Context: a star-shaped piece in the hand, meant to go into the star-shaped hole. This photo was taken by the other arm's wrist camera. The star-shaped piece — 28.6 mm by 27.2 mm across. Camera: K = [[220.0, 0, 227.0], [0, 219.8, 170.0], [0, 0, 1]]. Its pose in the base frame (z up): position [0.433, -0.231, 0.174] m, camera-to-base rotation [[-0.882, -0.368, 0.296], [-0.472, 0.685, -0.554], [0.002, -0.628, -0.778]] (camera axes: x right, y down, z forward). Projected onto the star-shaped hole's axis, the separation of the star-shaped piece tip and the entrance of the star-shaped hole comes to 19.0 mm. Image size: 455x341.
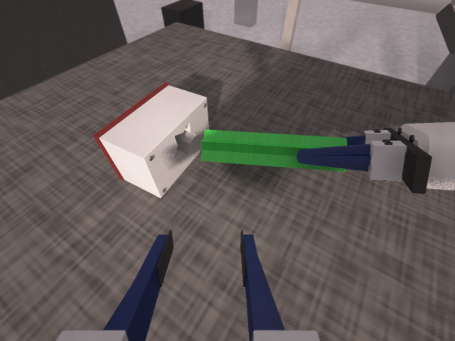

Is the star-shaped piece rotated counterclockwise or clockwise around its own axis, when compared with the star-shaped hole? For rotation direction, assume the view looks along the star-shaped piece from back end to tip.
Clockwise

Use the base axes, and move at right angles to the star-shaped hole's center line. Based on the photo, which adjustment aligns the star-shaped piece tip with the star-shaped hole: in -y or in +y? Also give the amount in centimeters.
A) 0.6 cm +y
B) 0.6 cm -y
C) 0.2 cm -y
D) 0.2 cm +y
D

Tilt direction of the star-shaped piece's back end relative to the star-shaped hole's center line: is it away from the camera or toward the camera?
Away

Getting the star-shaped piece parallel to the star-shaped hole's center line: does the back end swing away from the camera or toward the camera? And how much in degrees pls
11° toward

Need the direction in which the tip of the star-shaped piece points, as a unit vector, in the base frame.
[0.94, 0.35, -0.04]

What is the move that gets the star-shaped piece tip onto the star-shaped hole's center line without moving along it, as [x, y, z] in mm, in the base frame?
[0.0, 2.4, -0.2]

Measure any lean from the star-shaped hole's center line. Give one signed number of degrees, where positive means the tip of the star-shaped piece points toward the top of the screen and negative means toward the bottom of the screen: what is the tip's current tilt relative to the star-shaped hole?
-17

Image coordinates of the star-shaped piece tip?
(203, 146)

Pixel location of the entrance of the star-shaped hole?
(184, 141)

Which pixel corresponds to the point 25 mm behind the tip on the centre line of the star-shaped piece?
(231, 148)

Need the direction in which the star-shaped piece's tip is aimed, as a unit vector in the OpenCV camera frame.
[-0.99, -0.08, 0.12]

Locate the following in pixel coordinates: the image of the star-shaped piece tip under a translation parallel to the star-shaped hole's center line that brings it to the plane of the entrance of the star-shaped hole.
(186, 139)
